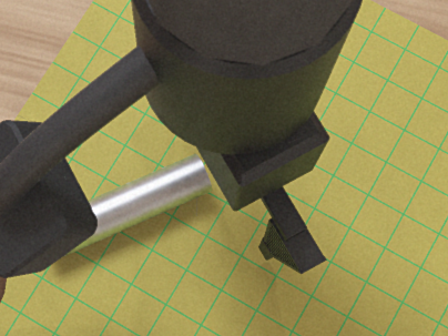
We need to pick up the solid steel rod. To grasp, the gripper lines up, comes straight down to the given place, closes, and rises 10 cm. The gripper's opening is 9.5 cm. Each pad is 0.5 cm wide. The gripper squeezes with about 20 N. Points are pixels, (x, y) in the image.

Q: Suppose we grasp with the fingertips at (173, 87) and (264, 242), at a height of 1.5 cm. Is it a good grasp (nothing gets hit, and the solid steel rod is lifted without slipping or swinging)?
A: No.
